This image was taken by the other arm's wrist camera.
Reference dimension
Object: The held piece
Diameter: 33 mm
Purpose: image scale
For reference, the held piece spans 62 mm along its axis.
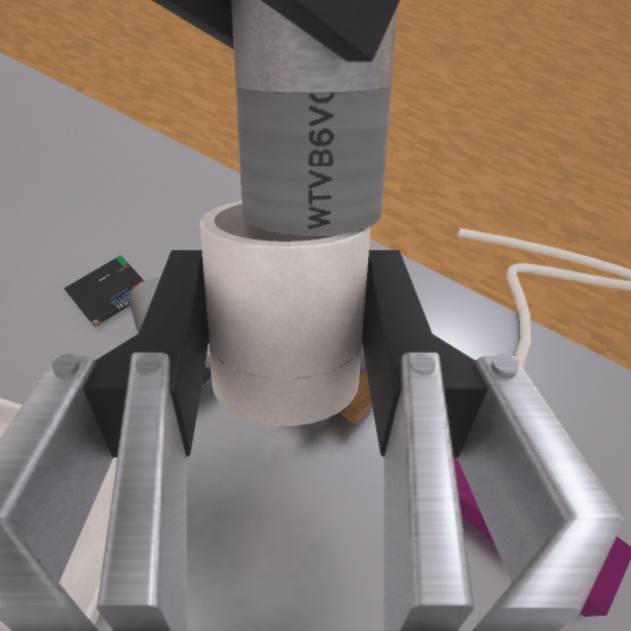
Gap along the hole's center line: 0.6 mm
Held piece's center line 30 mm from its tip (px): [313, 76]
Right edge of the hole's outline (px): [356, 218]
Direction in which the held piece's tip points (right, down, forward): [0.01, 0.89, 0.46]
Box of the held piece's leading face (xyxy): [242, 194, 381, 237]
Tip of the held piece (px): [311, 213]
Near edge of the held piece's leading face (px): [312, 237]
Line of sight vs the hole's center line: 73 degrees

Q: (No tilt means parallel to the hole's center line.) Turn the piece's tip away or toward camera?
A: toward

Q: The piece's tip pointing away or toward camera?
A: away

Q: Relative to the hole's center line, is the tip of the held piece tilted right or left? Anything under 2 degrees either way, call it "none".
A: none

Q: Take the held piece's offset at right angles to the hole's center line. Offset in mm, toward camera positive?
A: -2.0 mm

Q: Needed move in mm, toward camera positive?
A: 2.0 mm

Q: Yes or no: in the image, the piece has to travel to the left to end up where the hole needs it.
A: Yes

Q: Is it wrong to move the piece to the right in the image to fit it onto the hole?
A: Yes
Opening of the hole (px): [285, 217]
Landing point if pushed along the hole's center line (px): [311, 215]
